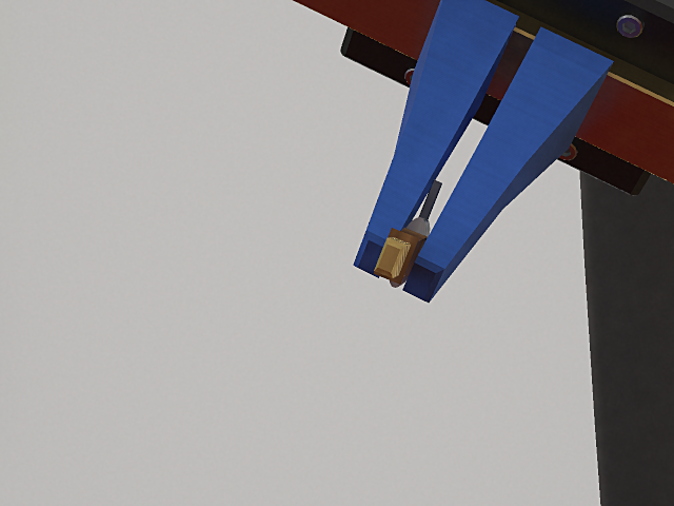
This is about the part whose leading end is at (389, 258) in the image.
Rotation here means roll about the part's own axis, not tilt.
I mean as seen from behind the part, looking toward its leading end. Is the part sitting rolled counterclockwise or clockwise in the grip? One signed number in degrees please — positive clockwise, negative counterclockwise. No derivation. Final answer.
5
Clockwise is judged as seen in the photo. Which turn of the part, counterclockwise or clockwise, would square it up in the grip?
Clockwise
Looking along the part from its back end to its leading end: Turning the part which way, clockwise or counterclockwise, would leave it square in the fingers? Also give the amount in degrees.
Counterclockwise, 5 degrees
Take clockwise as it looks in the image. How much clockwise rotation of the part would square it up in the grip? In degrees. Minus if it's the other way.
5
